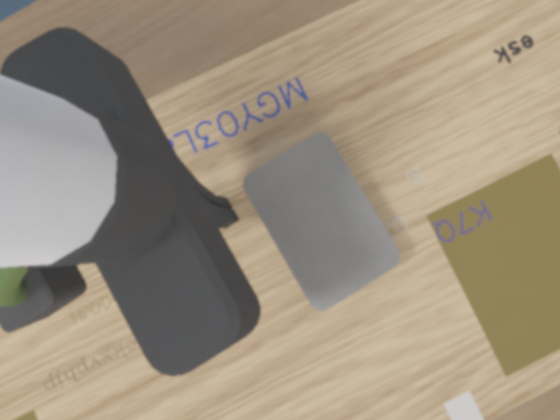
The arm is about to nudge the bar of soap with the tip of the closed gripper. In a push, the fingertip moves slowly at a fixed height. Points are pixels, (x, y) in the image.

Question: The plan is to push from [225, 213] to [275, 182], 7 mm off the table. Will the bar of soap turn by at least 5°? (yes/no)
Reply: yes
